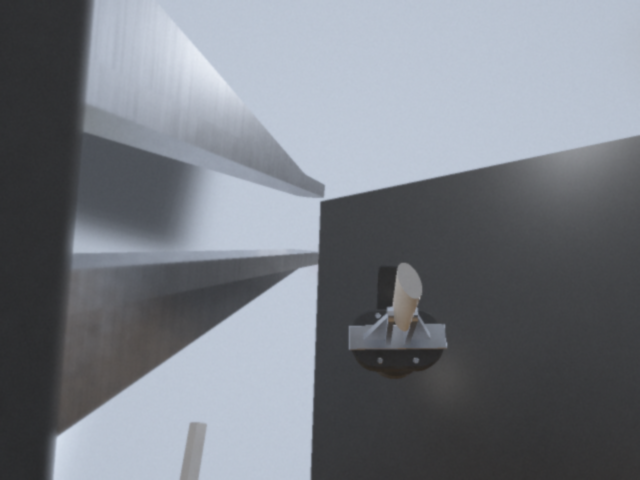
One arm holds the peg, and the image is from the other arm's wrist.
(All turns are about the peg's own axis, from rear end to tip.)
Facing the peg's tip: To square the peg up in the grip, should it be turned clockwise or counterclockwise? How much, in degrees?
clockwise, 20°
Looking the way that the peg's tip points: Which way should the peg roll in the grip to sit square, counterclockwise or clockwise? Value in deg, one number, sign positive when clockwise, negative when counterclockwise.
-20
